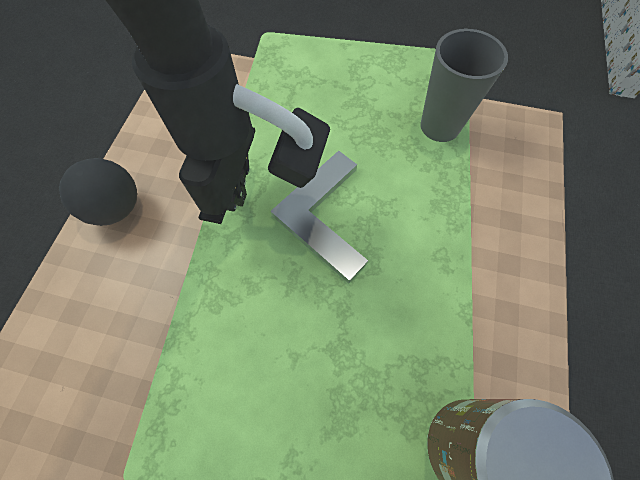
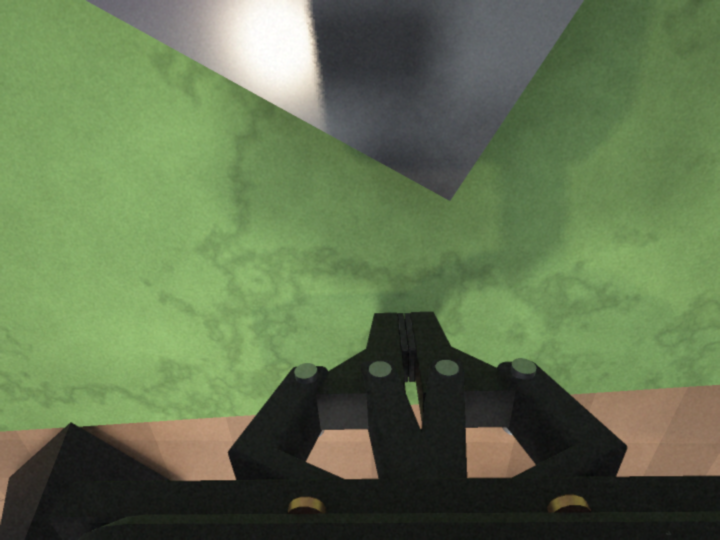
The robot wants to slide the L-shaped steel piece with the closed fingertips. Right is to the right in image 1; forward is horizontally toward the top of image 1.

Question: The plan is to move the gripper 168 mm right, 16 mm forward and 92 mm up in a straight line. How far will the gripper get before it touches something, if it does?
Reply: All the way
